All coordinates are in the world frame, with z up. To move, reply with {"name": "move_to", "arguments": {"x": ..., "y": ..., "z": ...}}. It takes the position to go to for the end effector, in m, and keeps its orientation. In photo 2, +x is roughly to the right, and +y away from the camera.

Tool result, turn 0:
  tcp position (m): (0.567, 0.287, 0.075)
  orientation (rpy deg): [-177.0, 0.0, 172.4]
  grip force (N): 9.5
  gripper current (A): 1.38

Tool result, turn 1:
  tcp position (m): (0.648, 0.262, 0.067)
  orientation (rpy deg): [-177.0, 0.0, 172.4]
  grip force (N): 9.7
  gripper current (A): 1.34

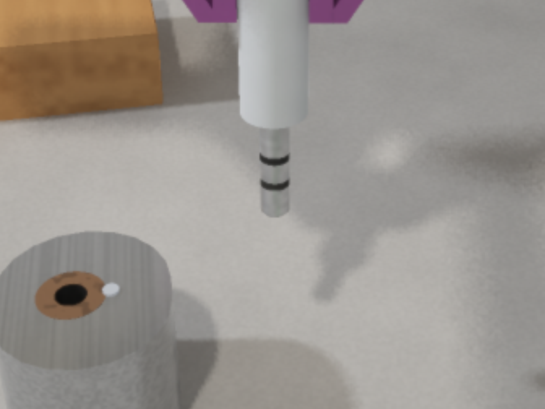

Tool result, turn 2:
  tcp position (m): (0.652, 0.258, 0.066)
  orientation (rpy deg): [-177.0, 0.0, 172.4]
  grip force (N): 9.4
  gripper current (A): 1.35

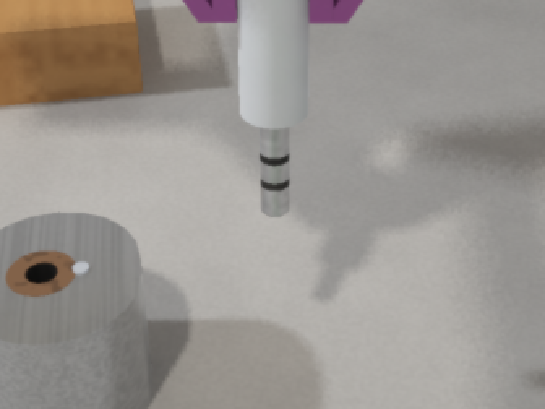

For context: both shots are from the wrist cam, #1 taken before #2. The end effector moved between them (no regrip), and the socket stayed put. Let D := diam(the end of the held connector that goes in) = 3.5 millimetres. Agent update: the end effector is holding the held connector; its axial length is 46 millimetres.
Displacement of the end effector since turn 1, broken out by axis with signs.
(0.004, -0.004, -0.001)

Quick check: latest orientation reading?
[-177.0, 0.0, 172.4]

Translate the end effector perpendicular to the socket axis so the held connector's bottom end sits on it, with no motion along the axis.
{"name": "move_to", "arguments": {"x": 0.623, "y": 0.262, "z": 0.066}}
